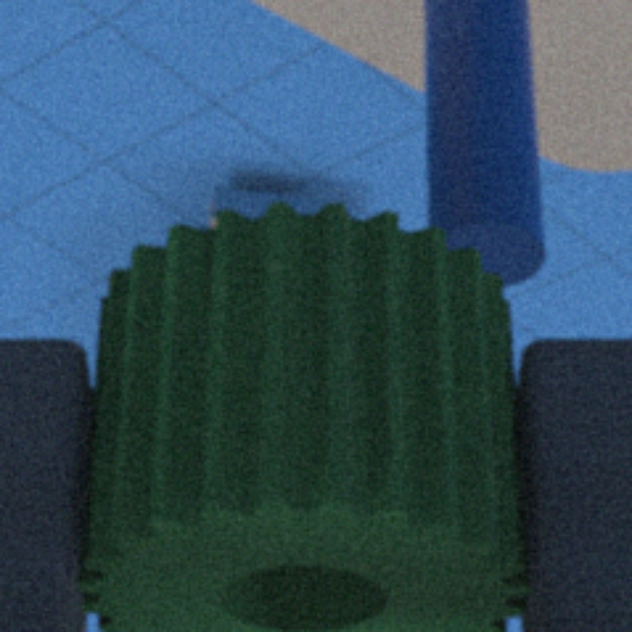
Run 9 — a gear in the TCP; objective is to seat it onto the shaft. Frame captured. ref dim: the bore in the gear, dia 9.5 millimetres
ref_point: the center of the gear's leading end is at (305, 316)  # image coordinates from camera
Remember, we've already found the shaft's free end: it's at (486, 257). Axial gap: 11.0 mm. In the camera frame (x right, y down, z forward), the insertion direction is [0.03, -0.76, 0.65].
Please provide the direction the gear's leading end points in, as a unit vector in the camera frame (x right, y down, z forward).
[0.01, -0.78, 0.63]
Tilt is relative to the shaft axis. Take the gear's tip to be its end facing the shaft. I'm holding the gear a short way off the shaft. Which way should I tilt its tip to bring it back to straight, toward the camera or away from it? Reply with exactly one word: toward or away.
away
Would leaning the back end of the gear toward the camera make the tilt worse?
No
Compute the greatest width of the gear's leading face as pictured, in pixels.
366 px
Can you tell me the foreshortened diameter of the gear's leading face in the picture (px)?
189 px
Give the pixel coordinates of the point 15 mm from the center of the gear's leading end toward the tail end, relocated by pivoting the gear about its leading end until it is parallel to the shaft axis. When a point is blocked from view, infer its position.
(297, 537)
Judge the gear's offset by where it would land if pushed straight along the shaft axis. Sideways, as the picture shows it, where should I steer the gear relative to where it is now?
Further right
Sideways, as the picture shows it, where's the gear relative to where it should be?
Too far left
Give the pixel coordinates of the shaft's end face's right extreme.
(545, 257)
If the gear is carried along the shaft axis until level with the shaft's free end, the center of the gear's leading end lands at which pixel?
(310, 176)
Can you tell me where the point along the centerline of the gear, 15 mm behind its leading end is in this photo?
(303, 541)
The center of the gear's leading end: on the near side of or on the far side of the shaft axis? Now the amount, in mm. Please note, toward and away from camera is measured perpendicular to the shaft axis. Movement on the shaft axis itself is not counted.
Near side, 9 mm
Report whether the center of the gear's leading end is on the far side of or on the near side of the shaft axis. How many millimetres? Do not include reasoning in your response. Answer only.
Near side, 9 mm
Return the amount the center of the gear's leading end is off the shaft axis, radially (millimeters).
15 mm
